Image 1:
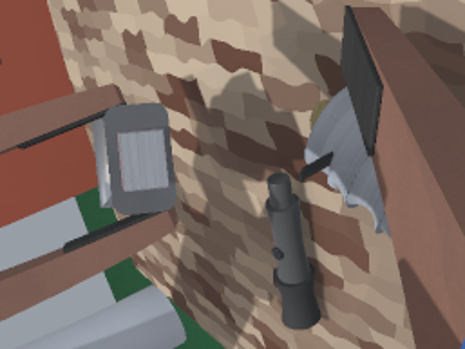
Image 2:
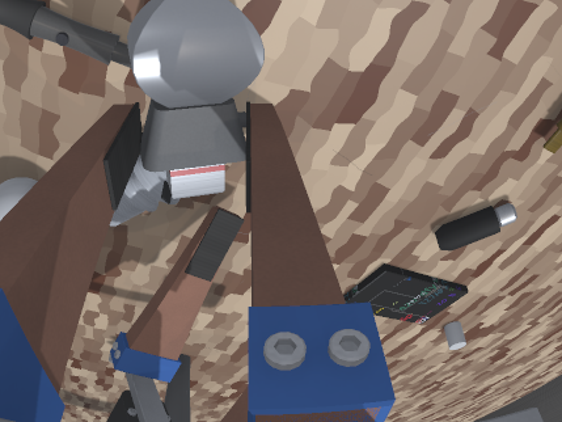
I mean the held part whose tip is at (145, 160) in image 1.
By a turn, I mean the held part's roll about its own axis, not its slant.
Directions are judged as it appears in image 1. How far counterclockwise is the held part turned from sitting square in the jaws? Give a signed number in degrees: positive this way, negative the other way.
-17.3
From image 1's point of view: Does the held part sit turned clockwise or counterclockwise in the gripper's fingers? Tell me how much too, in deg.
Clockwise, 17.3°
